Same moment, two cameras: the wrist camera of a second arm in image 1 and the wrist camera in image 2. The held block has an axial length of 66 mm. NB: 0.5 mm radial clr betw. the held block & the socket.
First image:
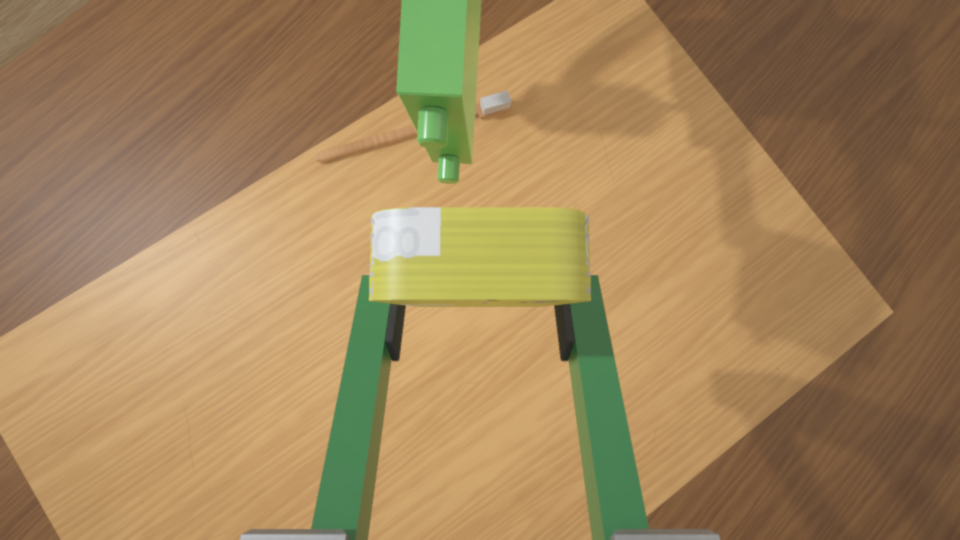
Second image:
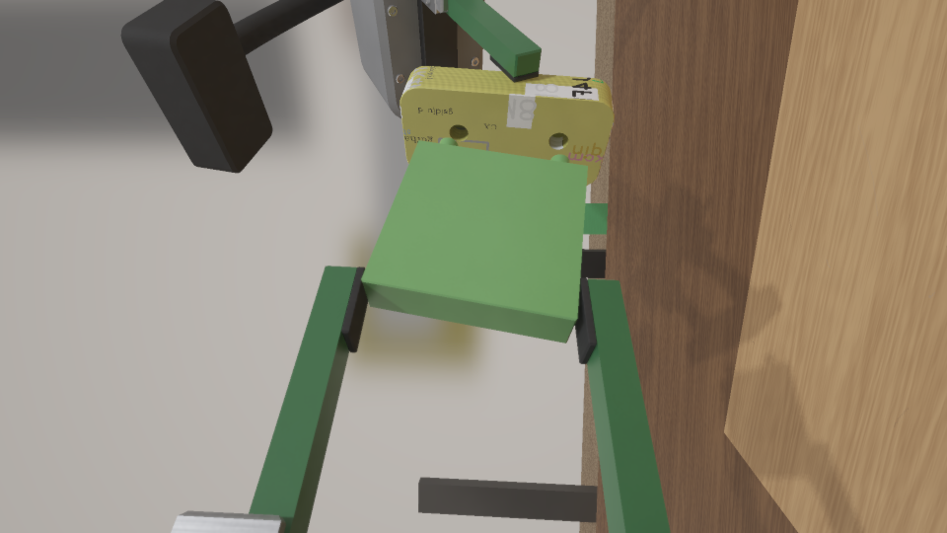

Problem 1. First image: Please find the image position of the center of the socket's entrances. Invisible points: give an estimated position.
(471, 244)
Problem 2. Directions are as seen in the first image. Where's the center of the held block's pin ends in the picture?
(441, 166)
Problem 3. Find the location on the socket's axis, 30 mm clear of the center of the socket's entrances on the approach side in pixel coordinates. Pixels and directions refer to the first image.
(471, 135)
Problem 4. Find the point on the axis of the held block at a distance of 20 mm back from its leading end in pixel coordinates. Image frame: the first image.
(445, 92)
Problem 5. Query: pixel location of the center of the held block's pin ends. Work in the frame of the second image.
(504, 152)
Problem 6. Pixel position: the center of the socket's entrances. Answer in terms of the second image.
(508, 137)
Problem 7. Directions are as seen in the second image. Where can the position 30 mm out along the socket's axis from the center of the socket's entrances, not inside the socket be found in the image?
(502, 187)
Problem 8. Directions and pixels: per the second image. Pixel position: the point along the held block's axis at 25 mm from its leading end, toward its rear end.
(492, 203)
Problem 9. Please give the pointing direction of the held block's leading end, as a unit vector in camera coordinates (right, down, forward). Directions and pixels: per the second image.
[0.19, -0.79, 0.58]
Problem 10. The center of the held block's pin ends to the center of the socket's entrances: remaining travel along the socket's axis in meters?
0.021 m
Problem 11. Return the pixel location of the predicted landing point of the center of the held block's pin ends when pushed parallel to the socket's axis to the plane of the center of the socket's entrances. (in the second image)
(507, 118)
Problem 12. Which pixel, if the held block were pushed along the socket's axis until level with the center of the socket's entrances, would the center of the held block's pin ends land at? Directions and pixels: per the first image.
(440, 243)
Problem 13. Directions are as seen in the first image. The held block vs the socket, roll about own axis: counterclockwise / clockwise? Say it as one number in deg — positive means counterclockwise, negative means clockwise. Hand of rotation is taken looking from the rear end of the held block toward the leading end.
-1.1
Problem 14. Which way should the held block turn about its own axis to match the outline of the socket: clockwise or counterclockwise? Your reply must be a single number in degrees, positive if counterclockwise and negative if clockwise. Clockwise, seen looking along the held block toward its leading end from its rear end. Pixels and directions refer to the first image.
+1.1
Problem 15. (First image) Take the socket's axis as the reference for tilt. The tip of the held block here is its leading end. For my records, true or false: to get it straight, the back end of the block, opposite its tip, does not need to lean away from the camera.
False
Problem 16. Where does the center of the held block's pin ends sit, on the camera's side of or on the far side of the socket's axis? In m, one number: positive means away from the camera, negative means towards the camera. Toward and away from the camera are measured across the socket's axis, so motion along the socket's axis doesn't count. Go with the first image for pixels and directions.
0.000
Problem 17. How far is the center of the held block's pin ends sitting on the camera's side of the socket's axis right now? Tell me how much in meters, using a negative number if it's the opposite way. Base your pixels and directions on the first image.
0.000
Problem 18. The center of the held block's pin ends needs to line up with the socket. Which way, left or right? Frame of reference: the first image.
Right
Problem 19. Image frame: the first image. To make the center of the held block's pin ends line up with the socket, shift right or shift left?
Right
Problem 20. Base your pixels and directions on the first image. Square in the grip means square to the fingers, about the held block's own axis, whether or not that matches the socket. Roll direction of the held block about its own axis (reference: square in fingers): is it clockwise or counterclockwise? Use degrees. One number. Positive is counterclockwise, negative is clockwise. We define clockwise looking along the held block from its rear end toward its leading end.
+0.2
